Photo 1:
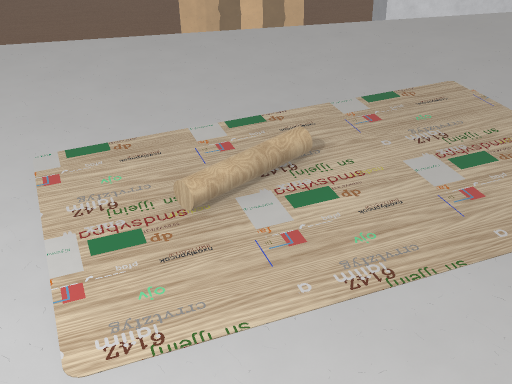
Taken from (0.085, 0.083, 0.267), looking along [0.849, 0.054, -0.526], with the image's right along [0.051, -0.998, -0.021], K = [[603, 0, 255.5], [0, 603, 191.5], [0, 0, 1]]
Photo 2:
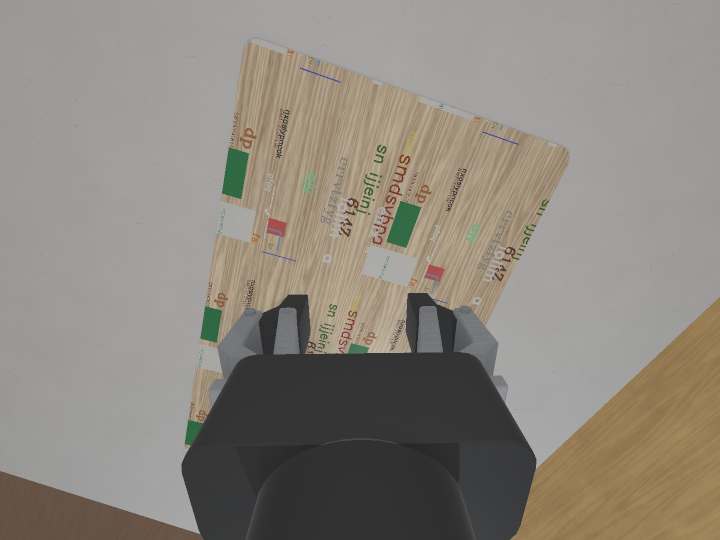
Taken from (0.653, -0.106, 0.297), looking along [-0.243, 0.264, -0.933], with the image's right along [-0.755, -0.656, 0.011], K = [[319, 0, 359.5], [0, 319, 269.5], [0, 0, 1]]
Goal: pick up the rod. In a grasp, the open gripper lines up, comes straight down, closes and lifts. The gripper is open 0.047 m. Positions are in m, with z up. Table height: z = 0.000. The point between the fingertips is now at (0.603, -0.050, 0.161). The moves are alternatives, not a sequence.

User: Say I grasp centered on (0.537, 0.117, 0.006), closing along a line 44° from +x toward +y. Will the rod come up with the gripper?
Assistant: Yes.

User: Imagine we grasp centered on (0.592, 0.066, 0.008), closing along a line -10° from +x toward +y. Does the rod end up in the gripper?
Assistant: No

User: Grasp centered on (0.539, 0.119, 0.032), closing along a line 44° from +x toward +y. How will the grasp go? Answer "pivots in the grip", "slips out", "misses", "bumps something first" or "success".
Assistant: misses
